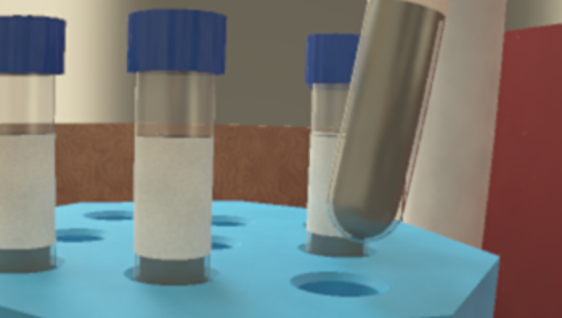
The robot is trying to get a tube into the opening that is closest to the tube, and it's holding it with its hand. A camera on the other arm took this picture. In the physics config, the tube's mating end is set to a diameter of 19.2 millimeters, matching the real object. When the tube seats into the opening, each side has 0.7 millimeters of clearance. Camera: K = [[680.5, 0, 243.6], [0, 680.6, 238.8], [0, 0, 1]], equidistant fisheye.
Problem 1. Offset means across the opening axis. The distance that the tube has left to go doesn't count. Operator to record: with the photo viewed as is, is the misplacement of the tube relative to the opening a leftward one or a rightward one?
Rightward
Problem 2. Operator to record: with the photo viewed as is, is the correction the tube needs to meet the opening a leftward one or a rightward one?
Leftward
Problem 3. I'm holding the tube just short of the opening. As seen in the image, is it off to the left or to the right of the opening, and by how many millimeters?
To the right, 4 mm
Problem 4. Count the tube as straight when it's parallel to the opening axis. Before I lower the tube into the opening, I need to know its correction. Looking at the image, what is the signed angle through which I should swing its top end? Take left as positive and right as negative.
10°
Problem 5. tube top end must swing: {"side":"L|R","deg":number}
{"side":"L","deg":10}
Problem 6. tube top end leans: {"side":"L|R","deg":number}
{"side":"R","deg":10}
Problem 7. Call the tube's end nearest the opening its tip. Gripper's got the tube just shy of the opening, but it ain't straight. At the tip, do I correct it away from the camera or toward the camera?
Away
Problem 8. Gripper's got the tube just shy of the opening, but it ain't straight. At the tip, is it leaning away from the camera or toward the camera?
Toward
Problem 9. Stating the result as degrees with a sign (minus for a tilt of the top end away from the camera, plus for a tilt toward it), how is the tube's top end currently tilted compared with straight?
-2°
